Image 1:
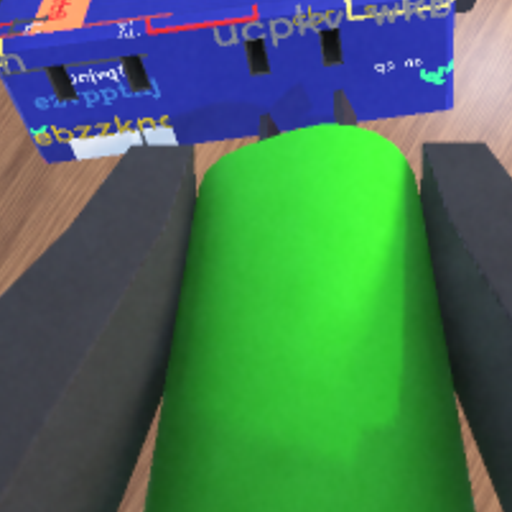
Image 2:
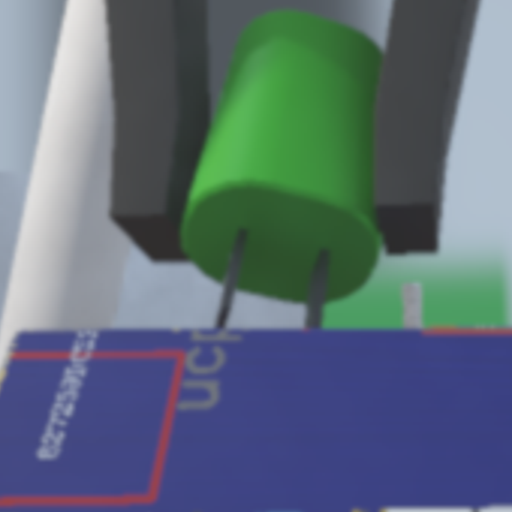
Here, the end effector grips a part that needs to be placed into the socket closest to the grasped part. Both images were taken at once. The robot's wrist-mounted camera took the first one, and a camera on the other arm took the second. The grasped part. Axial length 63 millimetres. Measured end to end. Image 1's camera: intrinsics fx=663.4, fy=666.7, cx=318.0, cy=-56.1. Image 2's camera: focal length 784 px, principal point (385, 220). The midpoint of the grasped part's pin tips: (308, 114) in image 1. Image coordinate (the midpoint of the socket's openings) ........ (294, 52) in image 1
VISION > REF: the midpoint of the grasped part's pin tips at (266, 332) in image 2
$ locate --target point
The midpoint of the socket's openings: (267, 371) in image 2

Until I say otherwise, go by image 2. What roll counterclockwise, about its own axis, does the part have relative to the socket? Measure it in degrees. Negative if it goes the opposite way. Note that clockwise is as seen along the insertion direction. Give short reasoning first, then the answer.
Across its leading end, its midline runs from (216, 321) to (316, 343)
Matched to the socket, that would run from (215, 330) to (317, 334)
So it's rolled about 17° counterclockwise
So: 17

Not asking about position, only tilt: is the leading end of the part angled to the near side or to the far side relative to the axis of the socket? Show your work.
Leading end at (266, 332)
50 mm back along its center line: (304, 112)
If it were straight, that would be at (289, 126)
The difference has a component of 16.2 px to the near side
At about 4.47 px/mm, that's 16.2 / 4.47 = 3.6 mm
Its tail end leans asin(3.6 / 50) = 4° that way, so its leading end points to the far side
So: Far side

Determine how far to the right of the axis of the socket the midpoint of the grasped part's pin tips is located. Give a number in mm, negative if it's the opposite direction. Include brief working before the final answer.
Leading end at (266, 332), socket at (267, 371)
Gap along the axis ≈ 10.0 mm
Pushed straight in, it lands at (260, 392)
Its miss has a component of 5.2 px left
Scale that way ≈ 7.89 px/mm
Offset = 5.2 / 7.89 = 0.7 mm
So: -0.7

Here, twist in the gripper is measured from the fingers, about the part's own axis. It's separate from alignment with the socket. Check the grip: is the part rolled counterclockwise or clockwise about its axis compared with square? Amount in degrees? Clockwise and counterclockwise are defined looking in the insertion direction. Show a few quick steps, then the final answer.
Across its leading end, its midline runs from (216, 321) to (316, 343)
Square in the fingers, that would run from (216, 333) to (317, 331)
So it's rolled about 23° counterclockwise
So: Counterclockwise, 23 degrees

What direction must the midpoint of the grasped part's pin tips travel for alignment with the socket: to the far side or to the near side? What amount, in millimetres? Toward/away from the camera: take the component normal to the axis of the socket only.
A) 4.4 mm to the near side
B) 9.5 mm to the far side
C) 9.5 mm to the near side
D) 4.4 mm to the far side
A

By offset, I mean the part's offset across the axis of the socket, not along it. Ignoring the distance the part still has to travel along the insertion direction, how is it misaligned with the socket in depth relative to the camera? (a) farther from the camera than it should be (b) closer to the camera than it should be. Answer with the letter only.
a
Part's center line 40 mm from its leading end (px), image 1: (309, 380)
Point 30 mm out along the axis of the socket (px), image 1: (305, 208)
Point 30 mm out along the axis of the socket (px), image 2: (284, 215)
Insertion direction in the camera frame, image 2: [0.03, 0.66, -0.75]
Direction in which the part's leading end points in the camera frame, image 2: [-0.03, 0.71, -0.70]
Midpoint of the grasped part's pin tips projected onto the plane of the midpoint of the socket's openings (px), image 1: (304, 69)

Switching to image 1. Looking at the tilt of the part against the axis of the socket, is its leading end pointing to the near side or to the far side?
Far side
